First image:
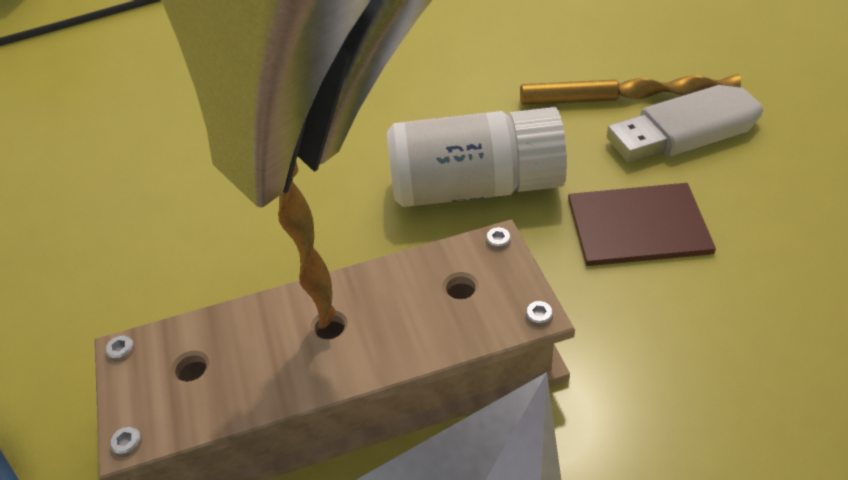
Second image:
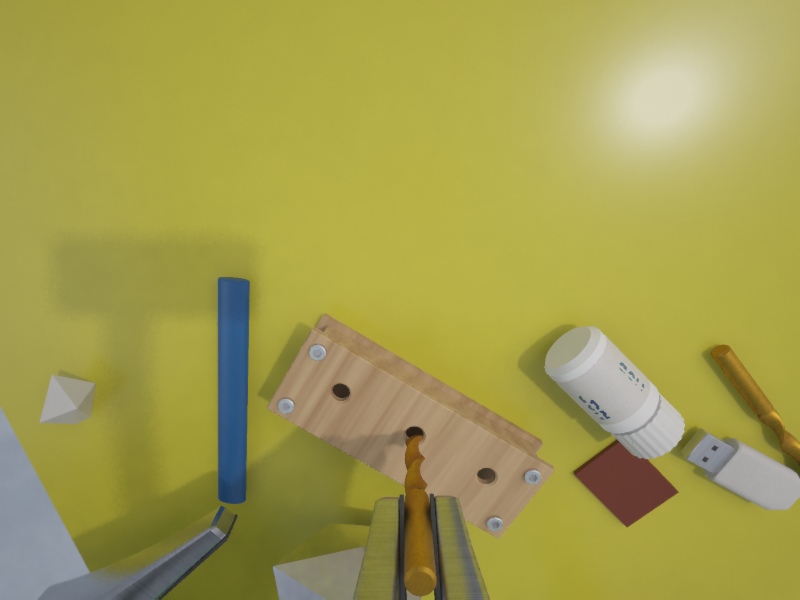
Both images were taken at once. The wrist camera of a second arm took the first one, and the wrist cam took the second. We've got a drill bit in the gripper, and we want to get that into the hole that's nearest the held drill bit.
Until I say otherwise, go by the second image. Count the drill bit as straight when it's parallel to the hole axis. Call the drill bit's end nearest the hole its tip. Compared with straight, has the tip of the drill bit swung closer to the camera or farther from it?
farther
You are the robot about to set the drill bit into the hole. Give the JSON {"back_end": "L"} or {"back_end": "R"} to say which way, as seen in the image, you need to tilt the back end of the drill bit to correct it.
{"back_end": "L"}
